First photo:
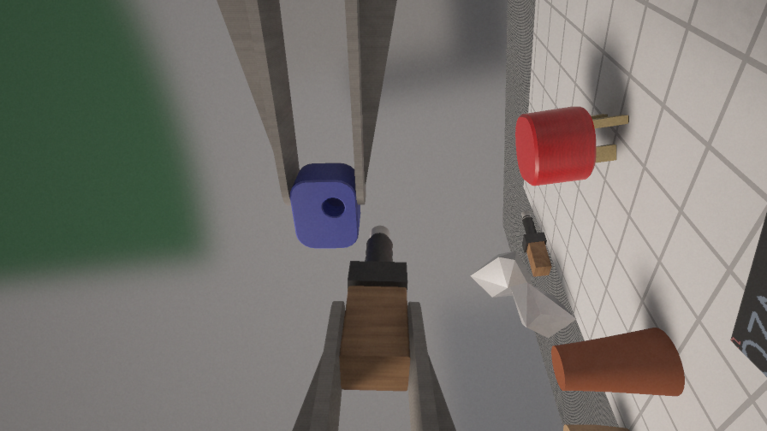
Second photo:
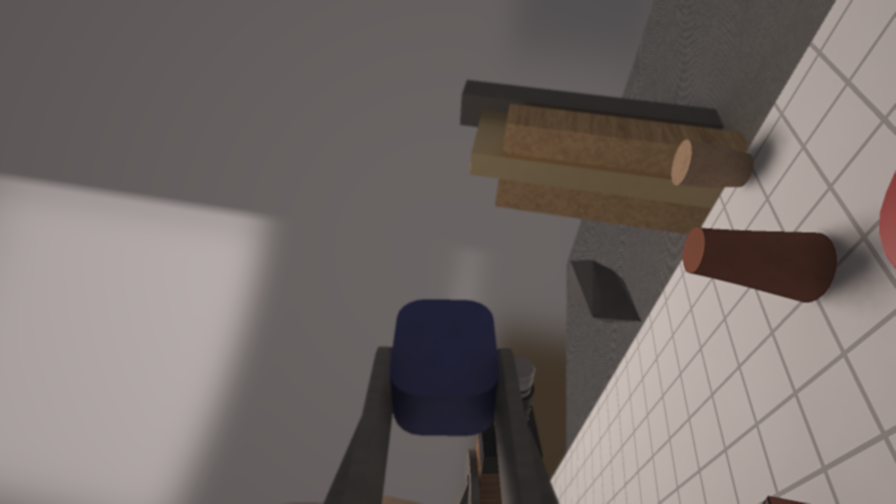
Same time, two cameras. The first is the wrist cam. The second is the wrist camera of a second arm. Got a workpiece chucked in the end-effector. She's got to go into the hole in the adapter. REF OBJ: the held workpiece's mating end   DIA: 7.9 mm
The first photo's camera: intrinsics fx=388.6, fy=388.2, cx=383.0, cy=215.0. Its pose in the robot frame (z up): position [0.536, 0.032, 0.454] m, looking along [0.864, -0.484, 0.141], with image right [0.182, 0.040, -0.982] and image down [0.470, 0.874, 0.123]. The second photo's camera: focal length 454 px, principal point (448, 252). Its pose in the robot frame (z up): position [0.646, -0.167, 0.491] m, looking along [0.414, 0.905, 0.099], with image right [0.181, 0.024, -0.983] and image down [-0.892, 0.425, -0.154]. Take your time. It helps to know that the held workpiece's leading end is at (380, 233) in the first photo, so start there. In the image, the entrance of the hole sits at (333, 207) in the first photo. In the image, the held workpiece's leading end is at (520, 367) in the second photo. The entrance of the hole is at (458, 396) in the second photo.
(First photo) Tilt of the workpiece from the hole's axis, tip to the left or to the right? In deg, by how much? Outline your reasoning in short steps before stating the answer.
Tip at (380, 233)
50 mm back along its center line: (376, 329)
If it were straight, that would be at (378, 330)
The difference has a component of 2.5 px to the left
At about 3.43 px/mm, that's 2.5 / 3.43 = 0.7 mm
Its back end leans asin(0.7 / 50) = 1° that way, so its tip points to the right
Answer: 1° right
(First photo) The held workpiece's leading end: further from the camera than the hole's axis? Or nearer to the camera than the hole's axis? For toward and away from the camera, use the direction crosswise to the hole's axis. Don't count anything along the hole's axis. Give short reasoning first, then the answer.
The first photo: tip at (380, 233), hole at (333, 207)
The second photo: tip at (520, 367), hole at (458, 396)
Let g be the gap along the axis, d the offset away from the first photo's camera, and s the offset to the right in the first photo
s ≈ 19.3 mm
In the first photo it looks 6.1 mm out along the axis: 0.52 g + 0.85 d - 0.1 s = 6.1
In the second photo it looks -8.9 mm out along the axis: 0.6 g - 0.79 d - 0.15 s = -8.9
Solving: g = 1.3 mm, d = 8.6 mm
Answer: further
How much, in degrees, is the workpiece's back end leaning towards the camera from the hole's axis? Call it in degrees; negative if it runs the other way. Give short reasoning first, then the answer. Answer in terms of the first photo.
Tip at (380, 233)
50 mm back along its center line: (376, 329)
If it were straight, that would be at (378, 330)
The difference has a component of 1.2 px nearer to the camera
At about 2.4 px/mm, that's 1.2 / 2.4 = 0.5 mm
Its back end leans asin(0.5 / 50) = 1° that way, so its tip points further from the camera
Answer: 1
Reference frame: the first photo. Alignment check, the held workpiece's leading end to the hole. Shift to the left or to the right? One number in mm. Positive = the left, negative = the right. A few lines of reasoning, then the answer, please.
Tip at (380, 233), hole at (333, 207)
Gap along the axis ≈ 1.4 mm
Pushed straight in, it lands at (380, 231)
Its miss has a component of 48.8 px to the right
Scale that way ≈ 2.53 px/mm
Offset = 48.8 / 2.53 = 19.3 mm
Answer: 19.3
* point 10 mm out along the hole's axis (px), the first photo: (330, 221)
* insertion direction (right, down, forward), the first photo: [0.00, -0.53, 0.85]
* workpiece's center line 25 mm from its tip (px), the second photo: (511, 420)
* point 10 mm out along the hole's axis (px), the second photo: (457, 419)
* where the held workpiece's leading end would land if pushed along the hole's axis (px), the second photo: (521, 363)
